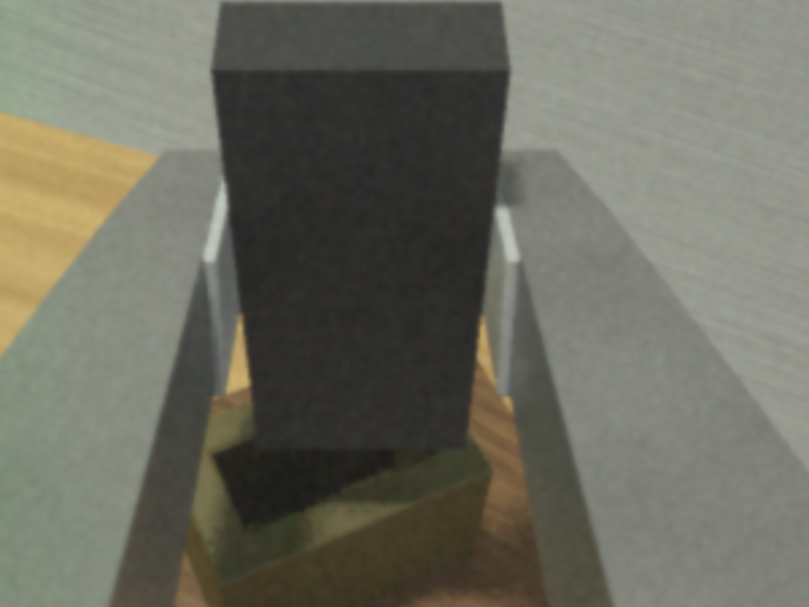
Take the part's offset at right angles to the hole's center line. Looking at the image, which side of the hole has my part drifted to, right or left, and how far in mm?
Right, 5 mm
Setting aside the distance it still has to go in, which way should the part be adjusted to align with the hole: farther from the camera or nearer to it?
Farther
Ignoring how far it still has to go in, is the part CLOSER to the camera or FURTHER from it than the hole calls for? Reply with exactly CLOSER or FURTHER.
CLOSER
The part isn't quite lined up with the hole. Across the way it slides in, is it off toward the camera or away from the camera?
toward
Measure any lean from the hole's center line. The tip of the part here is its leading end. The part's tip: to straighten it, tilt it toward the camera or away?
Away, by 3°.
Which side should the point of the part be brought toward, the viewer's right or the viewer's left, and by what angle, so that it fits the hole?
The viewer's left, 3°
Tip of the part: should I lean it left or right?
Left.
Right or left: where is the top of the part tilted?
left
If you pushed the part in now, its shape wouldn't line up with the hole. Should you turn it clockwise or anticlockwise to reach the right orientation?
Turn it anticlockwise.
